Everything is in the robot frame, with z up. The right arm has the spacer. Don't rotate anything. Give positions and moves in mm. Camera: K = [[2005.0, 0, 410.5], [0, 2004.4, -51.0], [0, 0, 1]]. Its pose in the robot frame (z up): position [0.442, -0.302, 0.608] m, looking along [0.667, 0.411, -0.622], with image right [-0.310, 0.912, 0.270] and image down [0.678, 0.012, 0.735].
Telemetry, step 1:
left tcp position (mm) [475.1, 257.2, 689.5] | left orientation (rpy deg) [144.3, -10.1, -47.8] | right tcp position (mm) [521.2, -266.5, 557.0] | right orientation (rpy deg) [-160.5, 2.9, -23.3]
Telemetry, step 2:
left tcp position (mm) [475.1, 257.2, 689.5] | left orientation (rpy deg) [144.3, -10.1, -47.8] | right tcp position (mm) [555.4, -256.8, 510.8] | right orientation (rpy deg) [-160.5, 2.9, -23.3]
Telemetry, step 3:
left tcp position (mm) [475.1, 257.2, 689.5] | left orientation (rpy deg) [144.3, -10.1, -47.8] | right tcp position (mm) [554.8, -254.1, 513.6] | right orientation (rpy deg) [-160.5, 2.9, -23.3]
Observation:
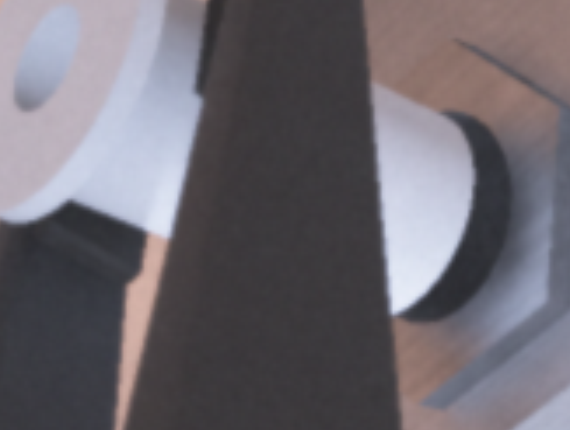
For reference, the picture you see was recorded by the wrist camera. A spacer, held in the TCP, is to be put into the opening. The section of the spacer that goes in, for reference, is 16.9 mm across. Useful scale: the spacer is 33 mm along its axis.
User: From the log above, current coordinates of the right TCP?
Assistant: [554.8, -254.1, 513.6]

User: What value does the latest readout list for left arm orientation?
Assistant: [144.3, -10.1, -47.8]

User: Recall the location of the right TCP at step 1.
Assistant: [521.2, -266.5, 557.0]
